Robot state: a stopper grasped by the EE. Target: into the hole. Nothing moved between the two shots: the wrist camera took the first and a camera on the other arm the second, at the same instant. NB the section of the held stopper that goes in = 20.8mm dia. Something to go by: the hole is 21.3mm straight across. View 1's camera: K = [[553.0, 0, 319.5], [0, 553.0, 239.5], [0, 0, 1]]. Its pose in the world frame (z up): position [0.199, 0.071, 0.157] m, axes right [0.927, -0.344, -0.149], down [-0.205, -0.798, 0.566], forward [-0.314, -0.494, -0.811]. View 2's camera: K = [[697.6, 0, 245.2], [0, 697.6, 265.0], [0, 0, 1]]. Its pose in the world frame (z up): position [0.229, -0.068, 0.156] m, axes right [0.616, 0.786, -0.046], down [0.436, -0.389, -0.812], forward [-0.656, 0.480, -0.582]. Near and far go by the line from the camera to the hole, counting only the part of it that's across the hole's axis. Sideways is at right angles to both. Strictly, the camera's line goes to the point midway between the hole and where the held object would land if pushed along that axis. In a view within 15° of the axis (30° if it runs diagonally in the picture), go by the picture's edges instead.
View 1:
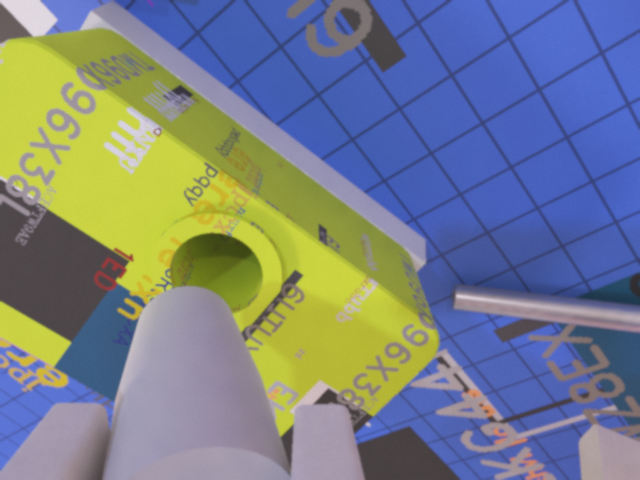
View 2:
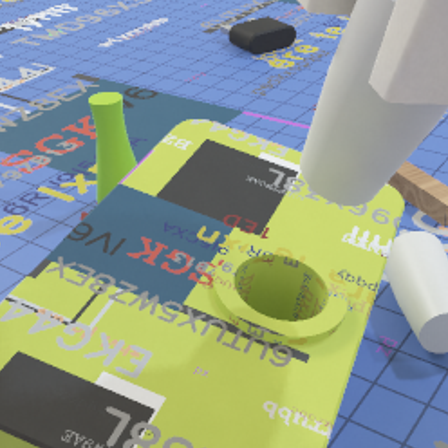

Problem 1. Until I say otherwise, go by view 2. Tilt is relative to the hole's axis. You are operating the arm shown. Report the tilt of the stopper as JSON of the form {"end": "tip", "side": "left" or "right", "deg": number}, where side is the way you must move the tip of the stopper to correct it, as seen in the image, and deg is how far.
{"end": "tip", "side": "right", "deg": 8}

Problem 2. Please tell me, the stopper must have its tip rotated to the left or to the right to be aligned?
To the right.

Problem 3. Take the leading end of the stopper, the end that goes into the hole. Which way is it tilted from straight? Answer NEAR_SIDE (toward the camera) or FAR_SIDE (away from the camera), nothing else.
FAR_SIDE

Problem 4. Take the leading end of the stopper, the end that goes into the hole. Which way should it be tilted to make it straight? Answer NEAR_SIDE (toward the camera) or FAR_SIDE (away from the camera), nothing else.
NEAR_SIDE

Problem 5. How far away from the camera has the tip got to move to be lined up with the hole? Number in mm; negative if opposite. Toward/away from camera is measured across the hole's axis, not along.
-3

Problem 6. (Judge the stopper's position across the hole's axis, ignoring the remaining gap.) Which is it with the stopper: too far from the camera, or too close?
Too far from the camera, 3 mm.

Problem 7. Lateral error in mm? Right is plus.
4 mm
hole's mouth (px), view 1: (216, 275)
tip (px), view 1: (186, 327)
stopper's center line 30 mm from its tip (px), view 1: (195, 451)
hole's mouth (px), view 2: (281, 286)
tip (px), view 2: (339, 173)
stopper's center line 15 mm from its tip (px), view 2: (370, 117)
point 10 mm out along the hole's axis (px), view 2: (292, 251)
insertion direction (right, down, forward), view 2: [-0.19, 0.75, 0.64]
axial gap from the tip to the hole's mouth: 30 mm
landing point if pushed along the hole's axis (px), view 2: (302, 285)
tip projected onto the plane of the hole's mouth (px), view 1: (215, 255)

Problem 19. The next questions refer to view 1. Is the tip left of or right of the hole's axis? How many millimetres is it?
left, 2 mm

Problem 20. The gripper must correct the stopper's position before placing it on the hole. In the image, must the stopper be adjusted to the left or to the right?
To the right
